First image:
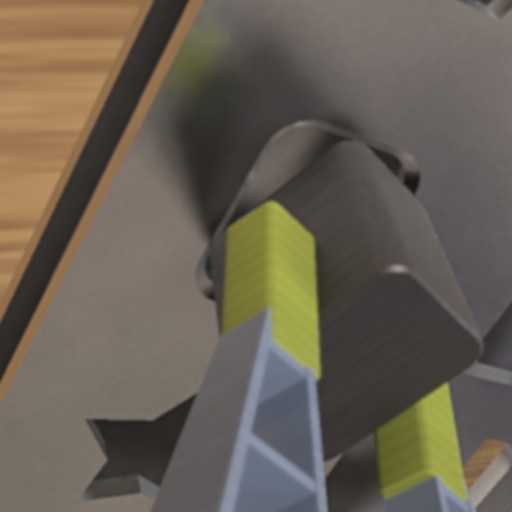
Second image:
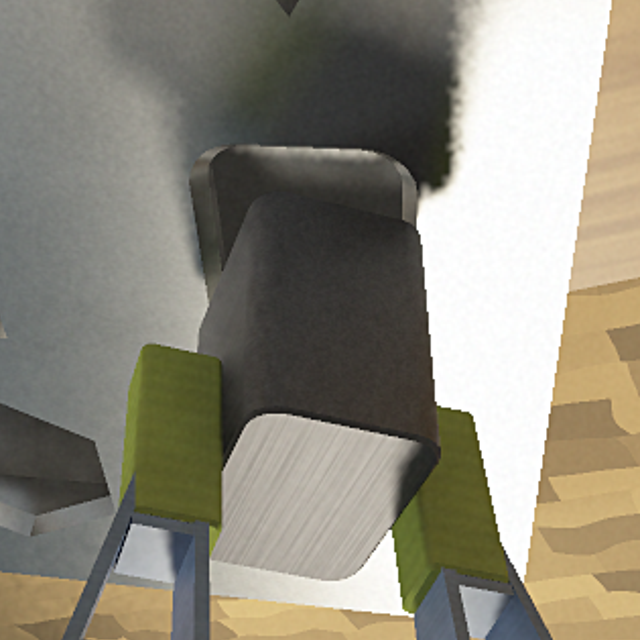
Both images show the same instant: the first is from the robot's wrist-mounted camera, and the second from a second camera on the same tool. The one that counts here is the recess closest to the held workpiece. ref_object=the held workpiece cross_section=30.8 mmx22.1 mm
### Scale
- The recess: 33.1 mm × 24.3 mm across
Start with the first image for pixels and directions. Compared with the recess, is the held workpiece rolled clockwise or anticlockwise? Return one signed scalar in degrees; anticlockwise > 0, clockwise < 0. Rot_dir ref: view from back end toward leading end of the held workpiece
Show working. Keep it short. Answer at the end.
Across its leading end, its midline runs from (247, 286) to (392, 176)
Matched to the recess, that would run from (273, 302) to (365, 158)
So it's rolled about 22° clockwise
Final answer: -22
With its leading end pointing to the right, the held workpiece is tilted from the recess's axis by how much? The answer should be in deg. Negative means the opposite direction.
+5
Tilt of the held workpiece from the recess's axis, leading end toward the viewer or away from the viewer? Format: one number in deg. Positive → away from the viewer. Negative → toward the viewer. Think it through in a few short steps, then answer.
Leading end at (317, 233)
30 mm back along its center line: (351, 356)
If it were straight, that would be at (376, 364)
The difference has a component of 15.5 px toward the viewer
At about 4.95 px/mm, that's 15.5 / 4.95 = 3.1 mm
Its back end leans asin(3.1 / 30) = 6° that way, so its leading end points away from the viewer
Final answer: +6
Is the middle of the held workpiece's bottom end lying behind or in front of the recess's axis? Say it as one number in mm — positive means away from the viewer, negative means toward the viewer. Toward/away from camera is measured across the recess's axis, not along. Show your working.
The first image: leading end at (317, 233), recess at (307, 229)
The second image: leading end at (305, 287), recess at (306, 256)
Let g be the gap along the axis, d the offset away from the first image's camera, and s the offset to the right in the first image
s ≈ 1.3 mm
In the first image it looks 1.3 mm out along the axis: 0.65 g + 0.76 d = 1.3
In the second image it looks 3.9 mm out along the axis: 0.72 g - 0.36 d + 0.6 s = 3.9
Solving: g = 3.6 mm, d = -1.4 mm
Final answer: -1.4
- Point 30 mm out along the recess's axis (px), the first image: (362, 356)
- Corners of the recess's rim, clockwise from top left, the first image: (291, 123), (420, 169), (320, 319), (196, 287)
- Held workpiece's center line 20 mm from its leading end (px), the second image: (305, 410)
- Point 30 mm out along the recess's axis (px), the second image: (271, 442)
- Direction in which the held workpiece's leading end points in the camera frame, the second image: [0.04, -0.75, 0.66]
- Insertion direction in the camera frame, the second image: [0.17, -0.75, 0.64]
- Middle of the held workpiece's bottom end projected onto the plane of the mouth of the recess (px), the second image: (308, 267)
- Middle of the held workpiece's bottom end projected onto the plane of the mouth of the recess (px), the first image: (311, 219)
